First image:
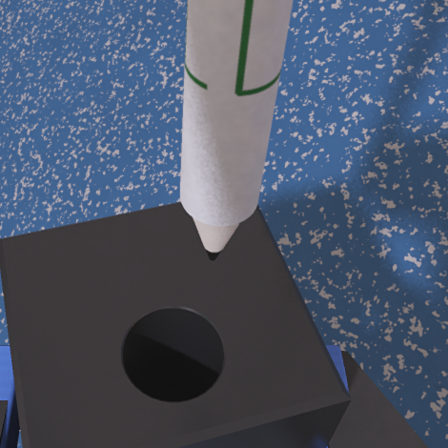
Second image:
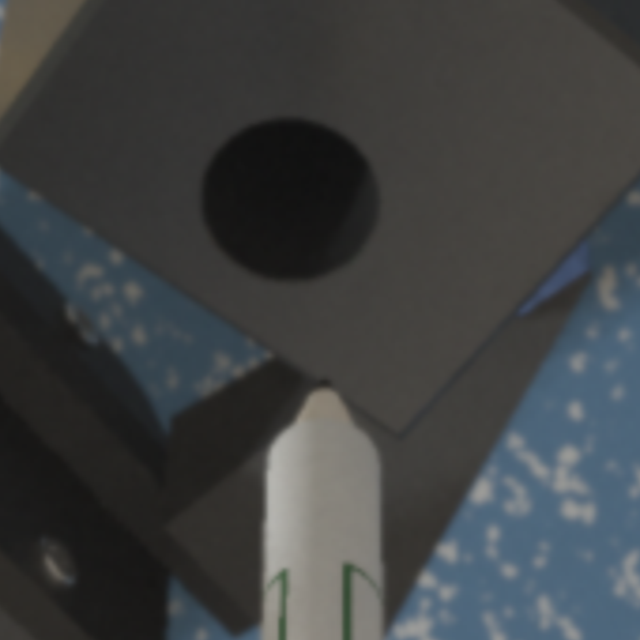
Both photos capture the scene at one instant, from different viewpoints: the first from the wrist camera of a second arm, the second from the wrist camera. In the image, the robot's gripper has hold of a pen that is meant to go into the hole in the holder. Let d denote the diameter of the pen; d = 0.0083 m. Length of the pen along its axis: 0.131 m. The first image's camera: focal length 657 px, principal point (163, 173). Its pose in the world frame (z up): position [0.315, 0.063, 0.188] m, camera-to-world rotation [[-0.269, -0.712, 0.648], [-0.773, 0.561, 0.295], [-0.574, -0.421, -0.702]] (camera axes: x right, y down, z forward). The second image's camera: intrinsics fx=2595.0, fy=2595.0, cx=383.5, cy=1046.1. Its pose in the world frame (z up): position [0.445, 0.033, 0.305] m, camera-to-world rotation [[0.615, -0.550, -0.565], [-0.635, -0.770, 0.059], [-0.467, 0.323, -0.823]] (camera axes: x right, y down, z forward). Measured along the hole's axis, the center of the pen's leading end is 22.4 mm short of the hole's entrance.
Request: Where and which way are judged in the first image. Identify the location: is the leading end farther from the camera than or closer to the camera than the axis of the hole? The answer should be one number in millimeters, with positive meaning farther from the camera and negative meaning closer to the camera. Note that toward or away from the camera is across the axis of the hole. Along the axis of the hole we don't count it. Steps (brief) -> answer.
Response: The first image: leading end at (212, 257), hole at (173, 351)
The second image: leading end at (324, 383), hole at (290, 203)
Let g be the gap along the axis, d the offset away from the first image's camera, and s the offset to the right in the first image
s ≈ 4.1 mm
In the first image it looks 10.9 mm out along the axis: 0.46 g + 0.89 d - 0.04 s = 10.9
In the second image it looks 13.2 mm out along the axis: 0.47 g - 0.49 d + 0.73 s = 13.2
Solving: g = 22.5 mm, d = 0.8 mm
So: 0.8
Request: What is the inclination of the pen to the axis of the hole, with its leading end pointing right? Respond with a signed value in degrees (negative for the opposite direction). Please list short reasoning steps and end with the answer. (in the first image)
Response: Leading end at (212, 257)
30 mm back along its center line: (234, 52)
If it were straight, that would be at (234, 52)
The difference has a component of 0.9 px left
At about 11.85 px/mm, that's 0.9 / 11.85 = 0.1 mm
Its tail end leans asin(0.1 / 30) = 0° that way
So: 0
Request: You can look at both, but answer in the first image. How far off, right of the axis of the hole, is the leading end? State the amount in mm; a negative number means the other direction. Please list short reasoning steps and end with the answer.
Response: Leading end at (212, 257), hole at (173, 351)
Gap along the axis ≈ 22.4 mm
Pushed straight in, it lands at (202, 348)
Its miss has a component of 29.0 px right
Scale that way ≈ 7.0 px/mm
Offset = 29.0 / 7.0 = 4.1 mm
So: 4.1
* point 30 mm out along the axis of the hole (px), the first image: (178, 221)
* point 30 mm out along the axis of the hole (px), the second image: (284, 403)
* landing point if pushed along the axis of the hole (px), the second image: (326, 237)
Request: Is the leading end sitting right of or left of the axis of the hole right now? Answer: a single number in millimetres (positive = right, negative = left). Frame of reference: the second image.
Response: 3.0
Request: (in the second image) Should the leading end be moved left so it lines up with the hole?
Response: yes
